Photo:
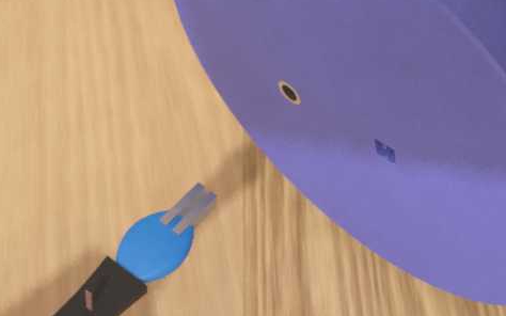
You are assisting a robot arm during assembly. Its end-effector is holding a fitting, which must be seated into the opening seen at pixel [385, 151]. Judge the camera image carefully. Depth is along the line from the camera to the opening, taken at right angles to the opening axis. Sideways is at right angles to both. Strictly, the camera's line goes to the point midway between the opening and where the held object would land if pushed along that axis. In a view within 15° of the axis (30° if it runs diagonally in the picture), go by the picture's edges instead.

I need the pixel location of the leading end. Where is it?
(207, 194)
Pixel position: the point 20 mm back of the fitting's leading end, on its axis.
(113, 287)
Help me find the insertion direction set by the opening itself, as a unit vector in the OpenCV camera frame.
[0.61, -0.61, 0.51]
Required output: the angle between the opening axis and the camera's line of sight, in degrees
65°
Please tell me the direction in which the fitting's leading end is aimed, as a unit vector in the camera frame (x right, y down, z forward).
[0.49, -0.57, 0.66]
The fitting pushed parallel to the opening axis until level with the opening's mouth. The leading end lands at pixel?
(321, 90)
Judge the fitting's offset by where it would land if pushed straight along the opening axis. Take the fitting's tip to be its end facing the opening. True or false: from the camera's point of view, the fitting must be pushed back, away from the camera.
False
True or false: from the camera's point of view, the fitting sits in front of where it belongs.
False
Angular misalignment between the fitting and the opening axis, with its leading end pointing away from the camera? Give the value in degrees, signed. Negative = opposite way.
11
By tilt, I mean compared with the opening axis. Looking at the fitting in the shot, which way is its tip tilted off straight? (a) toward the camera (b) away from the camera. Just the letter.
b
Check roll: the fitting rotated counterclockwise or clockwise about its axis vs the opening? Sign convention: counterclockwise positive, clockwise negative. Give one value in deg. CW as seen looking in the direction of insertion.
-17
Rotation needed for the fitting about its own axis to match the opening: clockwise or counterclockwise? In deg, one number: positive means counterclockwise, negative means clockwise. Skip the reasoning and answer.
17
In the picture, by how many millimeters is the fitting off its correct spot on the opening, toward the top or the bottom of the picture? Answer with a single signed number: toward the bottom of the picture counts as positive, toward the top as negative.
-16.0 mm
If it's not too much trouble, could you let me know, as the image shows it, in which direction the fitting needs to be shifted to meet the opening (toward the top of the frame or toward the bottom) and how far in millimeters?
Toward the bottom of the frame, 16.0 mm
